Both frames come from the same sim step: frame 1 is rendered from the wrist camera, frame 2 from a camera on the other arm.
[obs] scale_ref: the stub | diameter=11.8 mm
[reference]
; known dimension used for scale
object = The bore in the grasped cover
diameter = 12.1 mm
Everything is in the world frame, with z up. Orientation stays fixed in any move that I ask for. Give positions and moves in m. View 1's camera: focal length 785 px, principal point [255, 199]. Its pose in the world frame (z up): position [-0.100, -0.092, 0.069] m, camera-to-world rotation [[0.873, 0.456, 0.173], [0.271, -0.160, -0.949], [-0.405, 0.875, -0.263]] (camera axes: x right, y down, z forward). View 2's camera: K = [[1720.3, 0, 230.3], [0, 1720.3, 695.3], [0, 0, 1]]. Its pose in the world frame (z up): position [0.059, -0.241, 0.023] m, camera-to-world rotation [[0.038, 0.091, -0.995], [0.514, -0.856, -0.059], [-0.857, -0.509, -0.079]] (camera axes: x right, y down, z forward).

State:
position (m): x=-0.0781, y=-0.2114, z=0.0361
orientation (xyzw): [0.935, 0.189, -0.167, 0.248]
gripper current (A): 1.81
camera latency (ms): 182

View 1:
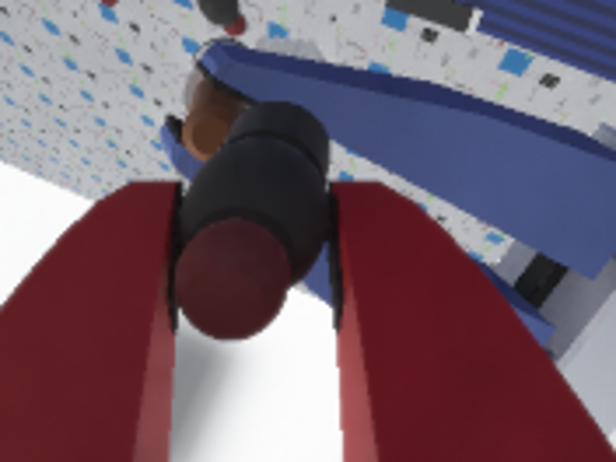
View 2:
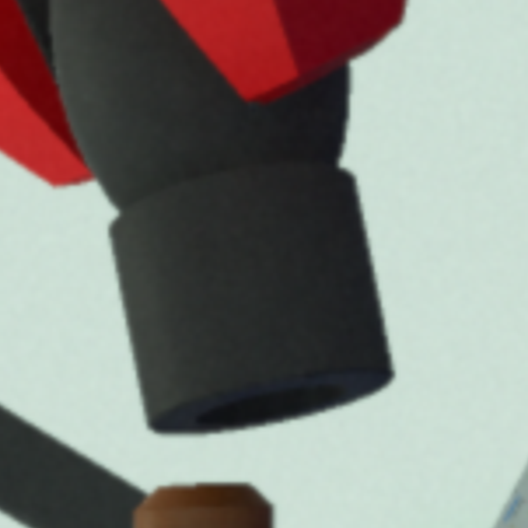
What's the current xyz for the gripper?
x=-0.0781, y=-0.2114, z=0.0361
